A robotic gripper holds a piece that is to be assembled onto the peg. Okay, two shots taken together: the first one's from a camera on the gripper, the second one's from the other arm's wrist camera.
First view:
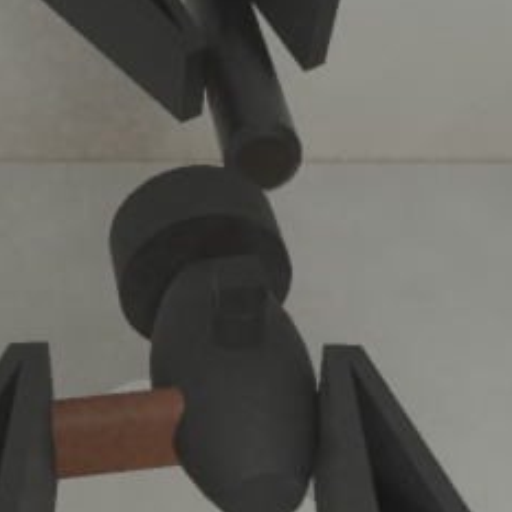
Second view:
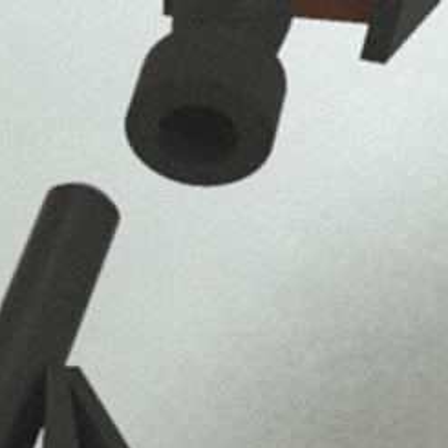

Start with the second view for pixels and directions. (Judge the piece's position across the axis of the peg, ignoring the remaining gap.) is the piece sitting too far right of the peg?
yes
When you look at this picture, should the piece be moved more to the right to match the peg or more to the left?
left
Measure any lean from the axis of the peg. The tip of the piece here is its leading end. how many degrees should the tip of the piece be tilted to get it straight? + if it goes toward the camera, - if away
-5°
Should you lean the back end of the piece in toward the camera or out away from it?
toward
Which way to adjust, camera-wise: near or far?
Far.
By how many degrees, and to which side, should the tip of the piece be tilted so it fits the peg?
3° to the left
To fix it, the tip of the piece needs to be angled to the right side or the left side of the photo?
It needs to be angled to the left side.
